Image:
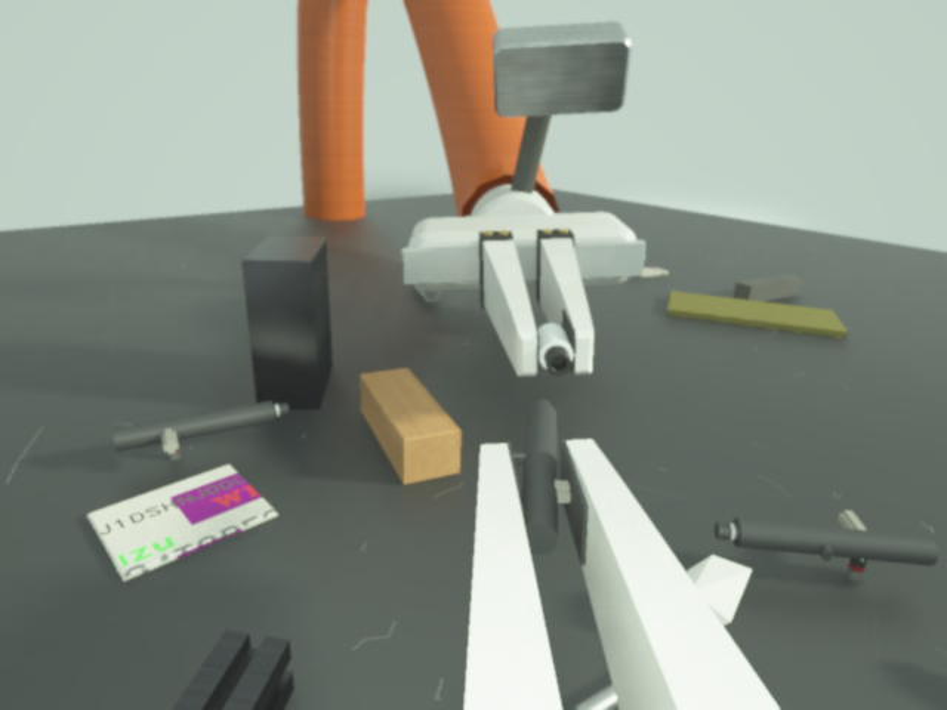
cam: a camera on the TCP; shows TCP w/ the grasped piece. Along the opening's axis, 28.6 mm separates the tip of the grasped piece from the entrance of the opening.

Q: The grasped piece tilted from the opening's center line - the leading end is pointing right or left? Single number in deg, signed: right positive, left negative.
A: 7

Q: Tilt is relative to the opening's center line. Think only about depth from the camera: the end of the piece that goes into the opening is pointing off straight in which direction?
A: Away from the camera
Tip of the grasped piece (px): (542, 406)
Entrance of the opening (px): (559, 364)
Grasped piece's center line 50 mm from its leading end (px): (538, 510)
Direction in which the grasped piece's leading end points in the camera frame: [0.12, -0.39, 0.91]
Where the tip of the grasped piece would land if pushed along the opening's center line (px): (532, 366)
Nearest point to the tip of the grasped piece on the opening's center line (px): (573, 404)
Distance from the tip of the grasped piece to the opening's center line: 9 mm
